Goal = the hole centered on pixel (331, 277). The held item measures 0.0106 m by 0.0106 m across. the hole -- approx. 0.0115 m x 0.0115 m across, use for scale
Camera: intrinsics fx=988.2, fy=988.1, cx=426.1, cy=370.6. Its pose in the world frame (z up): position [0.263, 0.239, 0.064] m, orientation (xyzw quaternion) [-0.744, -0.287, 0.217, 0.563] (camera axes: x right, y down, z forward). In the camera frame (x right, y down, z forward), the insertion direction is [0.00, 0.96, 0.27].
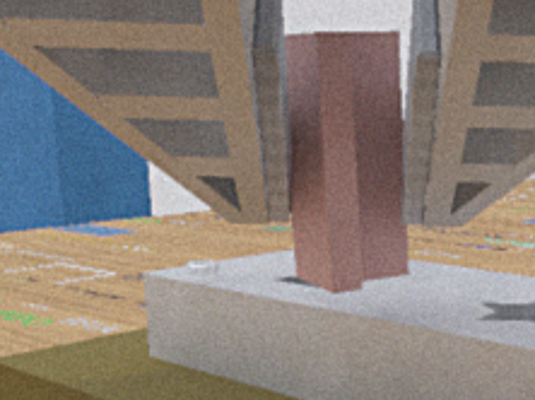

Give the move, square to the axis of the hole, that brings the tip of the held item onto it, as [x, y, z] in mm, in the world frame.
[-16.5, 10.9, 0.0]
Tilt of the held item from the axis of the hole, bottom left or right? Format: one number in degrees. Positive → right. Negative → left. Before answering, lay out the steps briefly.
Bottom at (358, 278)
20 mm back along its center line: (347, 88)
If it were straight, that would be at (355, 88)
The difference has a component of 7.3 px left
At about 9.66 px/mm, that's 7.3 / 9.66 = 0.8 mm
Its back end leans asin(0.8 / 20) = 2° that way, so its bottom points right
Answer: 2
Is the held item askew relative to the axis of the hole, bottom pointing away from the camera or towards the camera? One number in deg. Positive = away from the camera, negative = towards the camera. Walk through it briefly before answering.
If it were straight, the held item would be seen about 80° from end-on
It's seen about 78° from end-on
Its back end leans 80 - 78 = 2° towards the camera, so its bottom points away from the camera
Answer: 2
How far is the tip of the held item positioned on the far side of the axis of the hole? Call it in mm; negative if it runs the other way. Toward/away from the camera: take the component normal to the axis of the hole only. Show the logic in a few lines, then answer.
Bottom at (358, 278), hole at (331, 277)
Gap along the axis ≈ 3.4 mm
Pushed straight in, it lands at (359, 308)
Its miss has a component of 31.4 px towards the camera
Scale that way ≈ 1.61 px/mm
Offset = 31.4 / 1.61 = 19.5 mm
Answer: -19.5
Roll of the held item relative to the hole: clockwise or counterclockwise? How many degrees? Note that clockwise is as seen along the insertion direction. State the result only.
clockwise, 22 degrees
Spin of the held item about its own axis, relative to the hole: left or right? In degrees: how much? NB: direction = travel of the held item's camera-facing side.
left, 22 degrees
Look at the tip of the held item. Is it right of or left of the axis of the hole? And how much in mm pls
right, 3.2 mm
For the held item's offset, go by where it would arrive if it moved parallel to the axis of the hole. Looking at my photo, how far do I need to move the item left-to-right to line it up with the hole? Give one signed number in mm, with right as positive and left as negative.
-3.2 mm
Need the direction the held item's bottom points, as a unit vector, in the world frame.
[0.00, 0.05, -1.00]
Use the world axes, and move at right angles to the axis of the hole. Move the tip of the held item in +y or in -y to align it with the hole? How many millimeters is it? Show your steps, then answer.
Move right ≈ -3.2 mm, along [0.68, 0.73, 0.00]
Move away from the camera ≈ 19.5 mm, along [-0.73, 0.68, 0.00]
y: -3.2 × 0.73 + 19.5 × 0.68 = 10.9 mm
Answer: +y, 10.9 mm
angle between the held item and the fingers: 43 degrees
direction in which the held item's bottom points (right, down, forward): [0.03, 0.95, 0.31]
